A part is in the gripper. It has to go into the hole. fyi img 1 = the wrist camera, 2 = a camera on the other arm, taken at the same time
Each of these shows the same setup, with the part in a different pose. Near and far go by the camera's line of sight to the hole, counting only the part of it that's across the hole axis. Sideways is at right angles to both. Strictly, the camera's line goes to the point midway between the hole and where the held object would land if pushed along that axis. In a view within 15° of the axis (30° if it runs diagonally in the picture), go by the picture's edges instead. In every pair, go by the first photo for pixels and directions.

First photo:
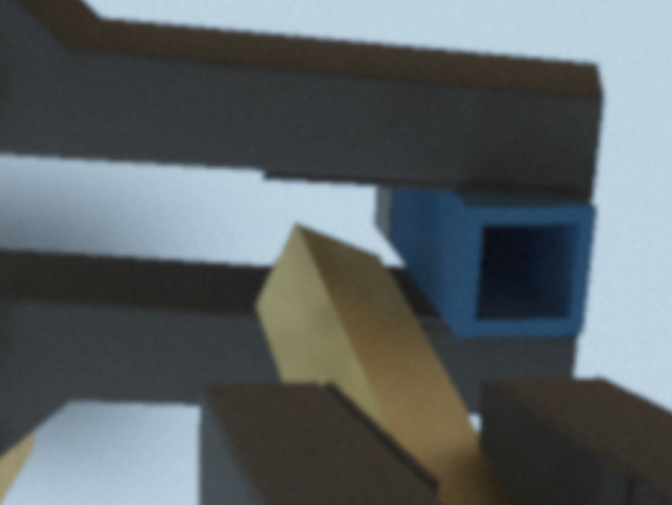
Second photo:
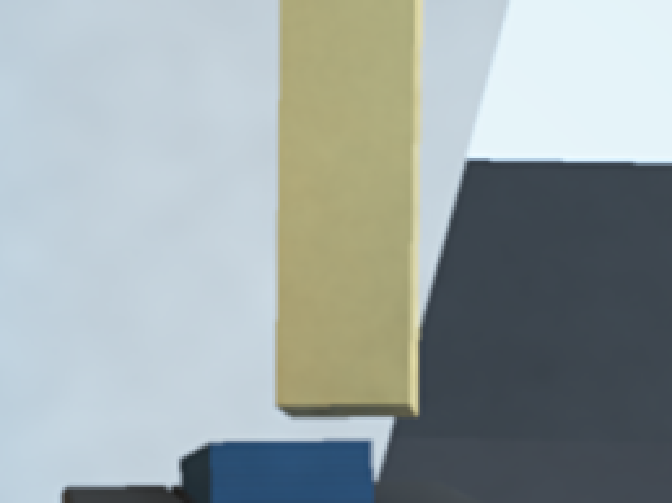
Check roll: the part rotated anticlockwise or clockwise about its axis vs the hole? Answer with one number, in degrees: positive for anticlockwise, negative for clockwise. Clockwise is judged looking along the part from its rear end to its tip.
-21

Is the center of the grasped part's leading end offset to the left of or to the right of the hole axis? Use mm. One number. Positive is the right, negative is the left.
-20.2

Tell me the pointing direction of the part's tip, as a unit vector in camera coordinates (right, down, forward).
[-0.10, -0.45, 0.88]

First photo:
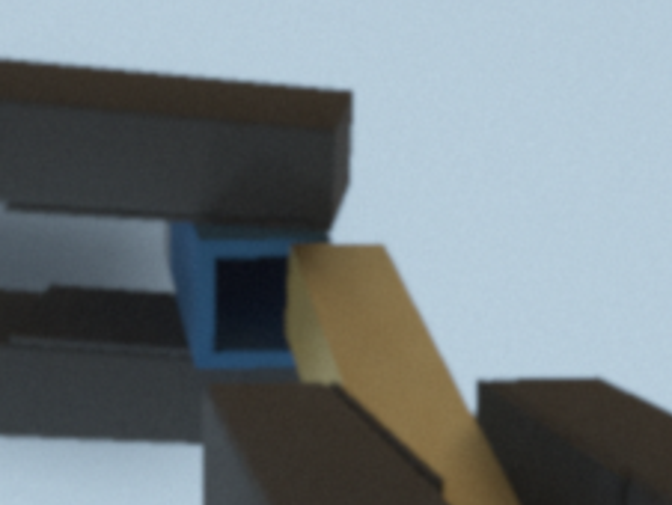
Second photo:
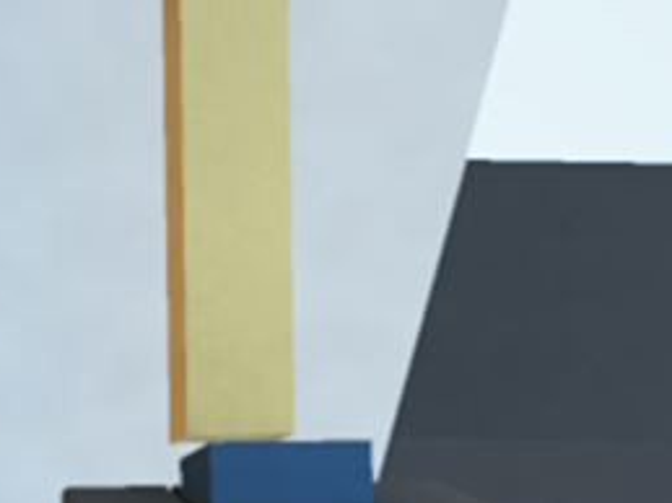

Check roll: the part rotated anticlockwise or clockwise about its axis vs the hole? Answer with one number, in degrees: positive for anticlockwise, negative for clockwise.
-1

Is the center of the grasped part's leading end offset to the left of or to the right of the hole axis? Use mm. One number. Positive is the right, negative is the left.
+6.7

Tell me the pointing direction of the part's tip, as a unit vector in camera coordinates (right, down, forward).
[-0.08, -0.44, 0.90]

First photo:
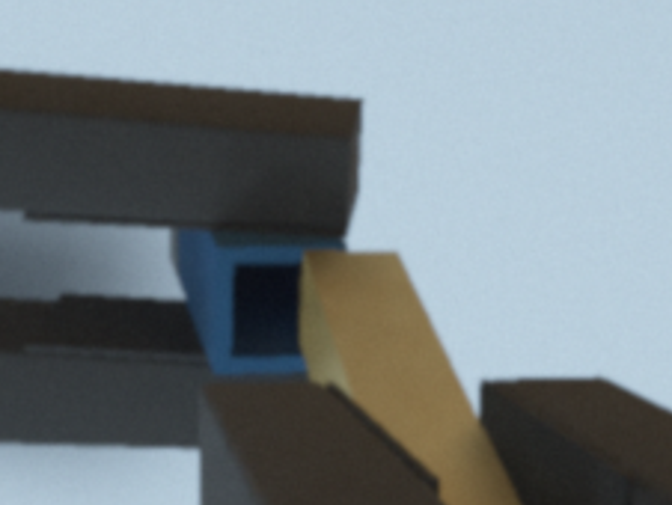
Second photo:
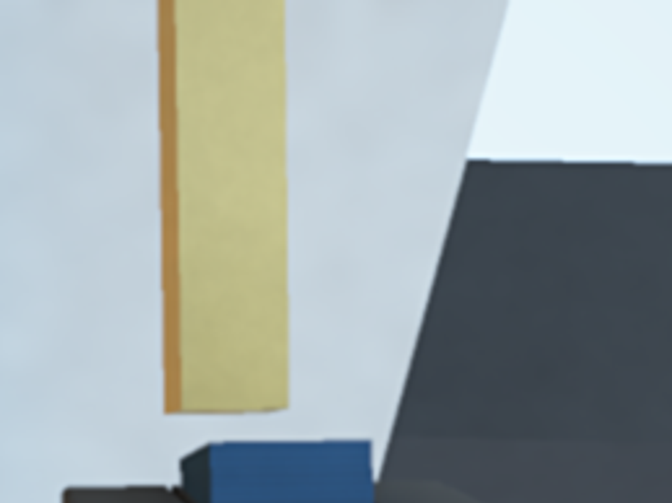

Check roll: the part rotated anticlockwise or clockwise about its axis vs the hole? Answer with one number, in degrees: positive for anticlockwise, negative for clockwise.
-1

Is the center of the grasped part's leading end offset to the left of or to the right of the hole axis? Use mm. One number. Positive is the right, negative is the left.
+6.2

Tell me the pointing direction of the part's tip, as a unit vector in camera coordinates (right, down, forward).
[-0.06, -0.42, 0.90]
